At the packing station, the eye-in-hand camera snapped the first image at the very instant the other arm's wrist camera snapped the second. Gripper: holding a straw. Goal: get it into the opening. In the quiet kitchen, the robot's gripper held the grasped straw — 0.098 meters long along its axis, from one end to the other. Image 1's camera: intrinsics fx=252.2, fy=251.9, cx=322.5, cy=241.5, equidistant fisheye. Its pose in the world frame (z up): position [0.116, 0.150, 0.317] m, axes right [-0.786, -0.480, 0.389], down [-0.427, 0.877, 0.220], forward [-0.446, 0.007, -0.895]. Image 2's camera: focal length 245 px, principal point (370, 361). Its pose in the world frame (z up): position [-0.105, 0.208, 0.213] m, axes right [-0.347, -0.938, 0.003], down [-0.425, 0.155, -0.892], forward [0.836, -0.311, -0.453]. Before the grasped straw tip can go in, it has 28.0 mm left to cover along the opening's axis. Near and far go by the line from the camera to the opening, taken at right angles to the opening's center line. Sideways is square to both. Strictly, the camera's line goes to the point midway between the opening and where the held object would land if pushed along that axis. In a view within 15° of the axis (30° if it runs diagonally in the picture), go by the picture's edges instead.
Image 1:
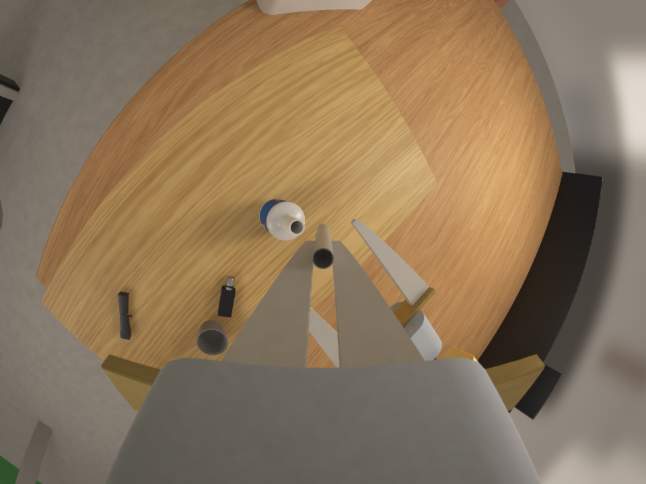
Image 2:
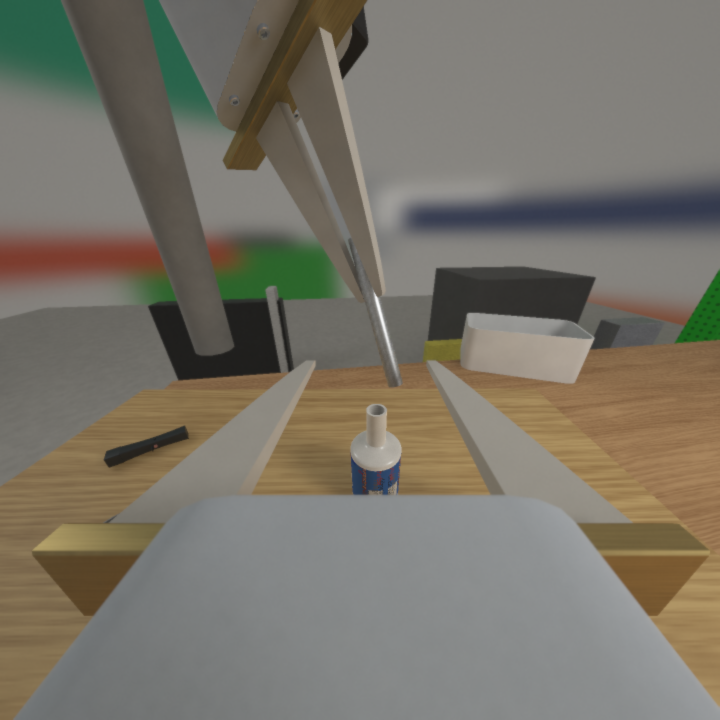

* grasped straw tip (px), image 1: (323, 229)
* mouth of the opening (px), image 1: (296, 227)
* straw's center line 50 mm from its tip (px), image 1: (323, 240)
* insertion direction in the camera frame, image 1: [-0.39, -0.22, 0.89]
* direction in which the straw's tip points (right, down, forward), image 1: [0.00, -0.19, 0.98]
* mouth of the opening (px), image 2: (376, 409)
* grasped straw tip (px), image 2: (395, 384)
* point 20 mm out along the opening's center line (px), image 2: (376, 388)
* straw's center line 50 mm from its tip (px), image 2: (376, 313)
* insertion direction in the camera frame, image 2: [0.00, 0.89, 0.45]
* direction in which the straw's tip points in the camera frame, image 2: [0.27, 0.95, 0.16]
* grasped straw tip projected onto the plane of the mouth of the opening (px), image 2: (393, 416)
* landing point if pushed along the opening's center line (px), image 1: (311, 224)
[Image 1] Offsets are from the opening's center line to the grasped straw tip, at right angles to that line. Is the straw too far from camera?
Yes
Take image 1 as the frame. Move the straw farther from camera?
No
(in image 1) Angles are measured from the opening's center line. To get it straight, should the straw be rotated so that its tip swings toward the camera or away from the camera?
Toward the camera
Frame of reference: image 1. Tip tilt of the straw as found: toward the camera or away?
As found, the tip is tilted 22° away from the camera.
